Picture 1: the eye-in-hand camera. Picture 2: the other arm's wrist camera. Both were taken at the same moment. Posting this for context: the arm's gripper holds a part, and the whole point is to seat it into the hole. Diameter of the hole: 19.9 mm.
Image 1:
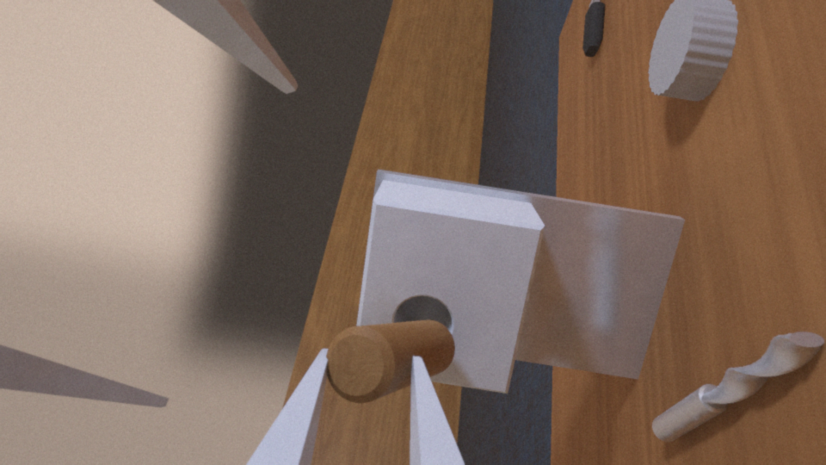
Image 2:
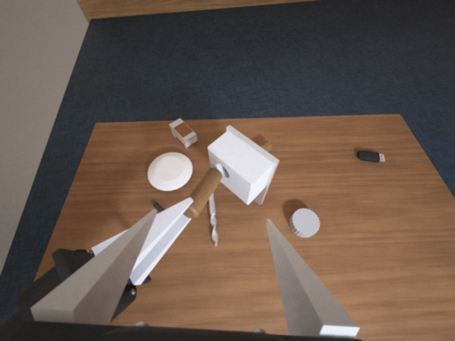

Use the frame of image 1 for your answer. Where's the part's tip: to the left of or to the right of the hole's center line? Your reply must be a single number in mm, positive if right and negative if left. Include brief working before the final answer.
Leading end at [430, 347], hole at [422, 323]
Gap along the axis ≈ 5.9 mm
Pushed straight in, it lands at [430, 338]
Its miss has a component of 9.1 px right
Scale that way ≈ 2.92 px/mm
Offset = 9.1 / 2.92 = 3.1 mm
Answer: 3.1

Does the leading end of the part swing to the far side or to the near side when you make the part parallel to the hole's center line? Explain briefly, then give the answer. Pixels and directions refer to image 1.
Leading end at [430, 347]
50 mm back along its center line: [372, 361]
If it were straight, that would be at [425, 442]
The difference has a component of 64.0 px to the near side
At about 3.49 px/mm, that's 64.0 / 3.49 = 18.3 mm
Its tail end leans asin(18.3 / 50) = 21° that way, so its leading end points to the far side
Answer: near side

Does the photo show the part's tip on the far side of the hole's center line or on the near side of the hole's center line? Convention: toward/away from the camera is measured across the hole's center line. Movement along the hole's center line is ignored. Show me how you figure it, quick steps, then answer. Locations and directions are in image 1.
Image 1: leading end at [430, 347], hole at [422, 323]
Image 2: leading end at [215, 173], hole at [222, 170]
Let g be the gap along the axis, d the offset away from image 1's camera, and s the offset to the right in image 1
s ≈ 3.1 mm
In image 1 it looks 7.4 mm out along the axis: 0.43 g + 0.9 d - 0.02 s = 7.4
In image 2 it looks 7.4 mm out along the axis: 0.94 g + 0.16 d + 0.3 s = 7.4
Solving: g = 6.0 mm, d = 5.4 mm
Answer: far side

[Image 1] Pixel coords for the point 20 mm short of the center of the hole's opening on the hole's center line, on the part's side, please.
[420, 352]

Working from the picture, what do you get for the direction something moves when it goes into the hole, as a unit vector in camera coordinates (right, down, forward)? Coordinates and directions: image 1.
[0.05, -0.28, 0.96]

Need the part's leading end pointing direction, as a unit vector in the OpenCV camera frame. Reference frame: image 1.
[0.32, 0.13, 0.94]

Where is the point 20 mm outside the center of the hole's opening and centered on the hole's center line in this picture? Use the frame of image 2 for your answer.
[209, 182]

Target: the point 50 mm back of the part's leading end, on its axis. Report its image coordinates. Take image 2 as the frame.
[193, 205]

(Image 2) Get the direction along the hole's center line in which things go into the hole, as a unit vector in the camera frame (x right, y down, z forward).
[0.69, -0.63, 0.36]

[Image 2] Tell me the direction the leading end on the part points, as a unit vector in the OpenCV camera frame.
[0.37, -0.59, 0.72]

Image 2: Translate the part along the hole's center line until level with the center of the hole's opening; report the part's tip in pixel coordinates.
[219, 169]

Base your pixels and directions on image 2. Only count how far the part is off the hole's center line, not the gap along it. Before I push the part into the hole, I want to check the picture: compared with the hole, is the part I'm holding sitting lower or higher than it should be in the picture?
higher

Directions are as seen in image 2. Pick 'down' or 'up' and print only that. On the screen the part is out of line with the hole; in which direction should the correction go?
down
